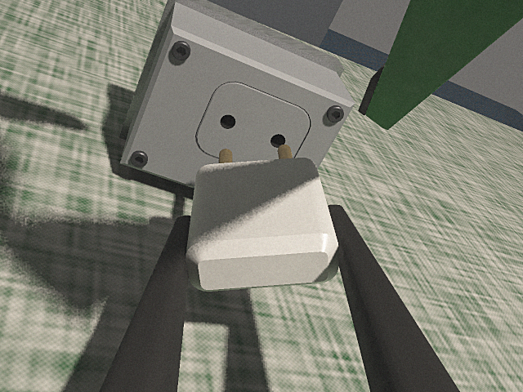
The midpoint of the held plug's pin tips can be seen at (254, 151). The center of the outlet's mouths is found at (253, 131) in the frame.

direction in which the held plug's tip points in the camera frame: [-0.04, -0.51, 0.86]
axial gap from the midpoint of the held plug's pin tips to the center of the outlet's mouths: 13.4 mm
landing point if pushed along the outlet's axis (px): (251, 134)
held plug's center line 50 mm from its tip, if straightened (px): (271, 244)

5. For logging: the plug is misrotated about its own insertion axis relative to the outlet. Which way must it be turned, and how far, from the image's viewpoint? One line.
clockwise 28 degrees

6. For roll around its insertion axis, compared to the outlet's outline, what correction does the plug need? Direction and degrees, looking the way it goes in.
Clockwise 28°

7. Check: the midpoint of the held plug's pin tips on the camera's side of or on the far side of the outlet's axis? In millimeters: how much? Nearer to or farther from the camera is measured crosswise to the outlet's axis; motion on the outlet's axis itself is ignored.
far side, 0.9 mm

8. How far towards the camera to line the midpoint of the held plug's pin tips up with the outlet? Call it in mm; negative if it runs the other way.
0.9

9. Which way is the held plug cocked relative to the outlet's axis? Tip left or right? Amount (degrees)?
right, 2°

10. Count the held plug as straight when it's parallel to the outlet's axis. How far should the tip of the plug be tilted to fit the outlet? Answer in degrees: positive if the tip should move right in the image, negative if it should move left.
-2°

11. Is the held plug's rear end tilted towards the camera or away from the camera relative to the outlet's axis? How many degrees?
towards, 2°

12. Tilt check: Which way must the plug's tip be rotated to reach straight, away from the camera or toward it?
The tip must be rotated 2° toward the camera.
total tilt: 3°
